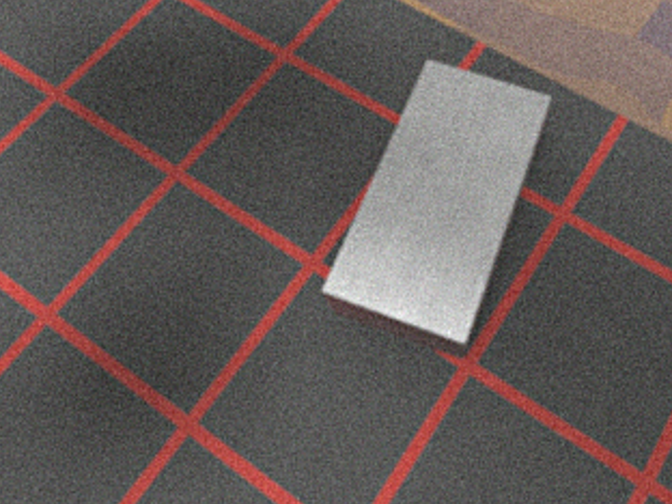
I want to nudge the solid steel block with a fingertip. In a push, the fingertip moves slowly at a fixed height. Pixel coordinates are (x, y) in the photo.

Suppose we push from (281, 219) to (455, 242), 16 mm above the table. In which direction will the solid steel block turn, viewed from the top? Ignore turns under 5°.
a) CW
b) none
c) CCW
c
